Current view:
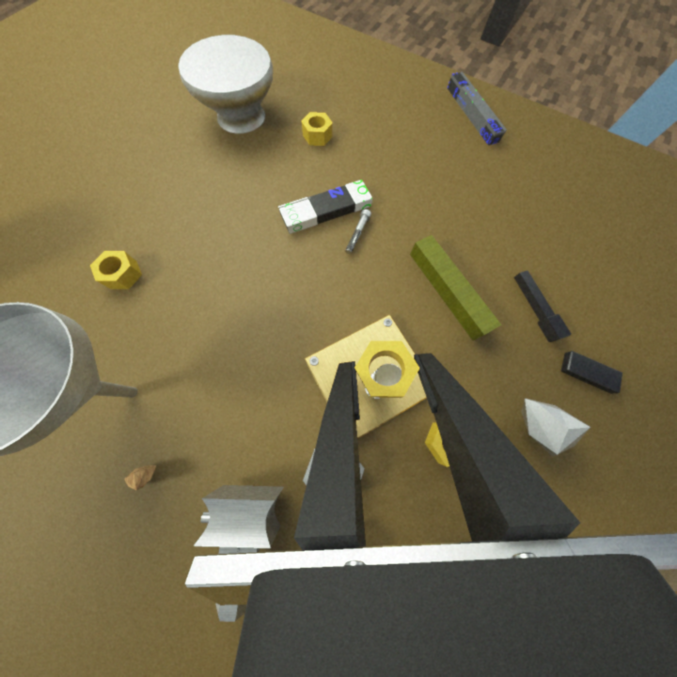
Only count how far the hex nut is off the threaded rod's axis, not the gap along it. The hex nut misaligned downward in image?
No
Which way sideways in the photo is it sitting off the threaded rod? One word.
left
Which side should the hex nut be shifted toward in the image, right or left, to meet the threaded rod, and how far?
Right, 3.3 mm
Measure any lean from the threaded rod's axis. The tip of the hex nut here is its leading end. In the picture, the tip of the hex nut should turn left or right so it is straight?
left
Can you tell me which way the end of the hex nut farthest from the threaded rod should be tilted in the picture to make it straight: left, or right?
Right
